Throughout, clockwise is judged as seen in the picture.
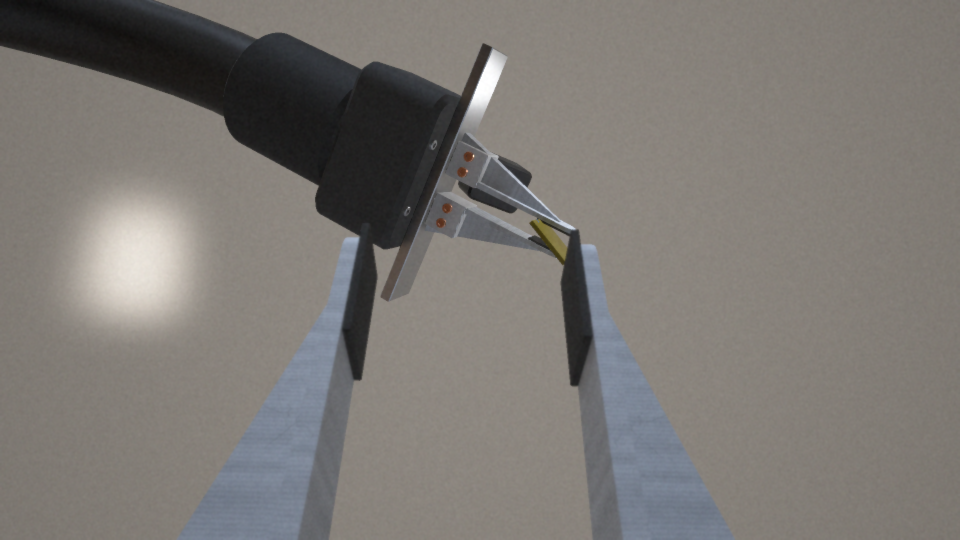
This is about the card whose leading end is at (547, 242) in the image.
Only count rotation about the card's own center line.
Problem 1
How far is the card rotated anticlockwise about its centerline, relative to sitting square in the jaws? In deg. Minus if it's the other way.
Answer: -25
